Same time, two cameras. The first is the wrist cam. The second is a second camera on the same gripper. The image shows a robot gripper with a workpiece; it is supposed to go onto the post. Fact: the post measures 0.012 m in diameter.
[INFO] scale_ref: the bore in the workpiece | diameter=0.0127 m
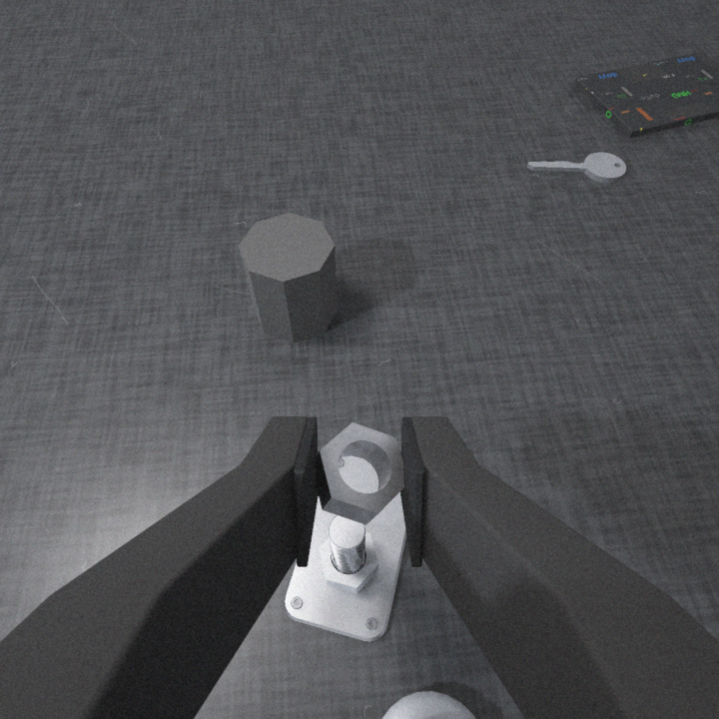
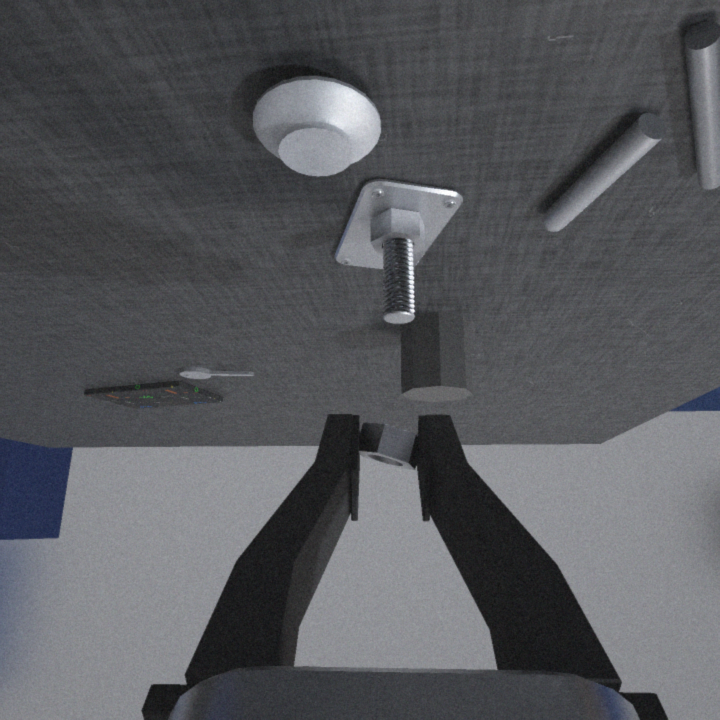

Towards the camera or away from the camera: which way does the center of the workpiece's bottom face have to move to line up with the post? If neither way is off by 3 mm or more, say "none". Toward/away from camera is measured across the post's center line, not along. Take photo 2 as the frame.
none

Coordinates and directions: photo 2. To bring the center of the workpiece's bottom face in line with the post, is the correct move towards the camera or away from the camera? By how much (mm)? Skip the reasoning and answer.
Away, 0.8 mm

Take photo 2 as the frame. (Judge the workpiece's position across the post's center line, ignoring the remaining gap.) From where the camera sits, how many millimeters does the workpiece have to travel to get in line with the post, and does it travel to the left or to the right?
2.5 mm, to the right

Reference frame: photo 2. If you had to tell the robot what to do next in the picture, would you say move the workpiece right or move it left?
I'd say move it right.

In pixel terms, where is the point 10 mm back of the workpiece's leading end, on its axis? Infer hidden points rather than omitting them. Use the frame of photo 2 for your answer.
(385,459)

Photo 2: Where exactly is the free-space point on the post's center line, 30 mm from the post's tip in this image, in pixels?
(399,397)

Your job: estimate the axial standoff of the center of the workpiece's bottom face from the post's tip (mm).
42.6 mm

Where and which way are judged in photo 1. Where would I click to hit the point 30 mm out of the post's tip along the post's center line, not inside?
(344,496)

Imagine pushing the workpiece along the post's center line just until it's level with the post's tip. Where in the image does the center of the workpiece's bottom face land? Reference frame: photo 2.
(392,317)

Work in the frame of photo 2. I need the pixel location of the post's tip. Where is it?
(398,318)

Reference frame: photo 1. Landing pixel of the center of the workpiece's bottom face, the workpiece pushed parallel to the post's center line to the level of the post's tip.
(354,532)

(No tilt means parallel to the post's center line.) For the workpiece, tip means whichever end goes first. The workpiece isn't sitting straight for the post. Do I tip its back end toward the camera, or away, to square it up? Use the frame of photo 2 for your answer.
Away

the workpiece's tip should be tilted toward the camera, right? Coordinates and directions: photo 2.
yes

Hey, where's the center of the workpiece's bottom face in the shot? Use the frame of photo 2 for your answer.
(392,432)

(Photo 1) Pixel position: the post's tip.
(346,530)

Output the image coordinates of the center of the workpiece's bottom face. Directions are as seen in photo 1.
(353,480)

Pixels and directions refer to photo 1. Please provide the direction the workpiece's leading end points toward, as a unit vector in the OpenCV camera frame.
[-0.26, 0.50, 0.82]

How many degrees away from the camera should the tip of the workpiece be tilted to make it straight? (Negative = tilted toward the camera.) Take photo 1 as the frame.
-3°

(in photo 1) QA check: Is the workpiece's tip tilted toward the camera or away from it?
The tip is tilted 3° away from the camera.

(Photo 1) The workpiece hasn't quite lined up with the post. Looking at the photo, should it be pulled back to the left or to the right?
It should be pulled back to the left.

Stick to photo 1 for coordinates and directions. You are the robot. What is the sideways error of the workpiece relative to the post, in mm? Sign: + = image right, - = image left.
+2.5 mm
